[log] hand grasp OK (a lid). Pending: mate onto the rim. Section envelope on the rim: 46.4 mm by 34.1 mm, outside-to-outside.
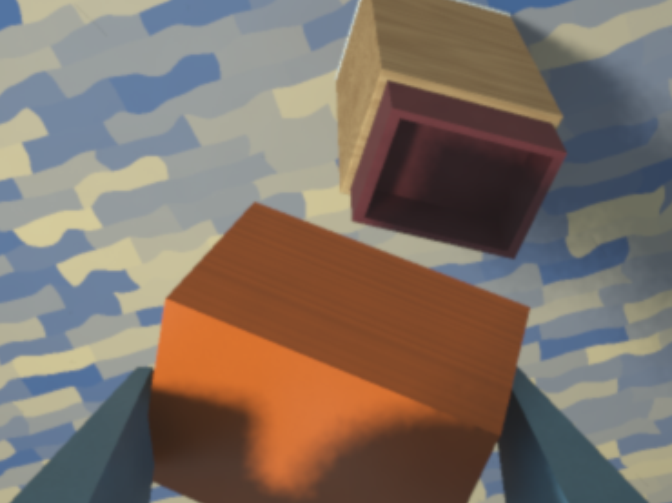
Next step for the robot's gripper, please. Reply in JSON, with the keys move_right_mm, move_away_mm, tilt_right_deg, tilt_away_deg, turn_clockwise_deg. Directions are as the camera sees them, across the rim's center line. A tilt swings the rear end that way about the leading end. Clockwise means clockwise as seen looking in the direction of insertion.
{"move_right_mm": 25.2, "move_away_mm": 13.8, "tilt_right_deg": 18, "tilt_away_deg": 9, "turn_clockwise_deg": 3}
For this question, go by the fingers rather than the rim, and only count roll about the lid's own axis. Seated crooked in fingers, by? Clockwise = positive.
+13.8°
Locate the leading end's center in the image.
(361, 336)
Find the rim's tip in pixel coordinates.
(456, 188)
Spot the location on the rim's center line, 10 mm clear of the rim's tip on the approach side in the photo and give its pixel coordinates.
(461, 208)
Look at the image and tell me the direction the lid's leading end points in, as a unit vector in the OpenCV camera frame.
[0.32, -0.47, 0.82]
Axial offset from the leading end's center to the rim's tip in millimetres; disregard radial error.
68.8 mm
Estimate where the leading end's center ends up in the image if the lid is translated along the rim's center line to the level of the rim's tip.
(351, 158)
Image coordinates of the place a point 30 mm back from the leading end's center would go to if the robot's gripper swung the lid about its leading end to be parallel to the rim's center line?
(369, 461)
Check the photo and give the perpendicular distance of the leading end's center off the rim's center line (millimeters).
28.7 mm
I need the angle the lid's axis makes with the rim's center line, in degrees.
19.6°
